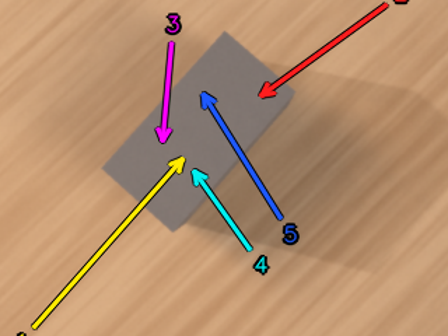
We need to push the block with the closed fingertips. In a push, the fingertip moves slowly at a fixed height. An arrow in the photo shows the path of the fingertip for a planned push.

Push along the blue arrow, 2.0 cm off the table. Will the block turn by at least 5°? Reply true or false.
true
